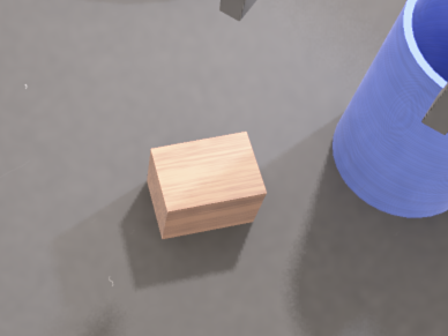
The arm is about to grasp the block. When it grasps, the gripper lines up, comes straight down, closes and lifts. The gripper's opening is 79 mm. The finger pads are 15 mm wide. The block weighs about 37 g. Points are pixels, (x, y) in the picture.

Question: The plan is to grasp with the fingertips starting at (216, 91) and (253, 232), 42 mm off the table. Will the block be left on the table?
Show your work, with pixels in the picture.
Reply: Way in: clear.
Between the pads: nothing. They close 8 mm short of it.
Answer: Yes
